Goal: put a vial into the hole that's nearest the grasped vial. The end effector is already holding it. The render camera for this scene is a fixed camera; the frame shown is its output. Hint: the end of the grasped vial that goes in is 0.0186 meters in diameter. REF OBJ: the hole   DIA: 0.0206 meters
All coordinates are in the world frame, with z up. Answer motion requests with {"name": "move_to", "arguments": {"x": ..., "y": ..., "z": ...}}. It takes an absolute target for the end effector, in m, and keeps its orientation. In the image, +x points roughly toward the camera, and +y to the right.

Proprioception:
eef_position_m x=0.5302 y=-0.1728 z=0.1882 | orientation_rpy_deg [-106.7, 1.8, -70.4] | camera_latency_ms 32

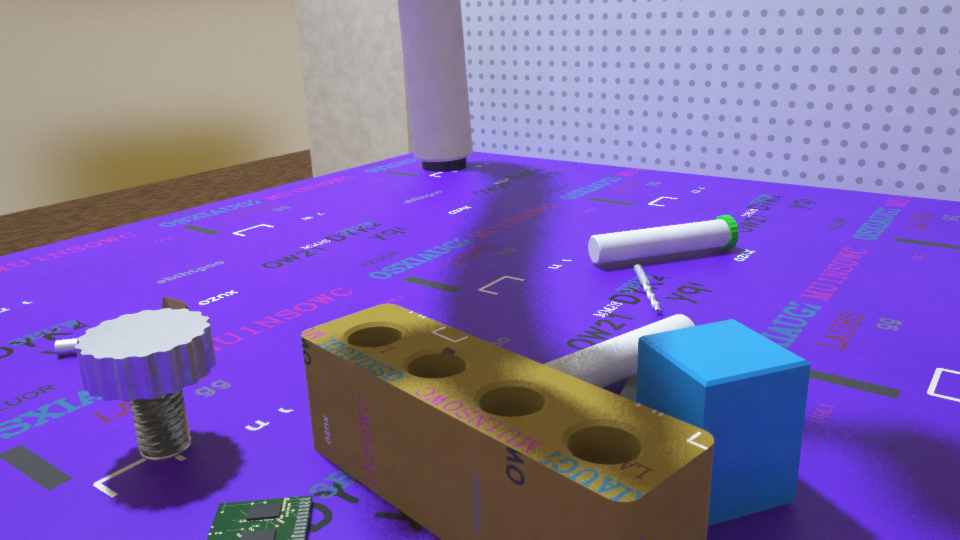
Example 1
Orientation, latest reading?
[-106.7, 1.8, -70.4]

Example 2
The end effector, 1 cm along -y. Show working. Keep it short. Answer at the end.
Now at x=0.5302 y=-0.1728 z=0.1882
Move by x=0.0000 y=-0.0100 z=0.0000
x: 0.5302 + 0.0000 = 0.5302
y: -0.1728 - 0.0100 = -0.1828
z: 0.1882 + 0.0000 = 0.1882
Answer: {"name": "move_to", "arguments": {"x": 0.5302, "y": -0.1828, "z": 0.1882}}

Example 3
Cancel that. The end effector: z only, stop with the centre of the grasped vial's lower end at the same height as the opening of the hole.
{"name": "move_to", "arguments": {"x": 0.5302, "y": -0.1728, "z": 0.1169}}
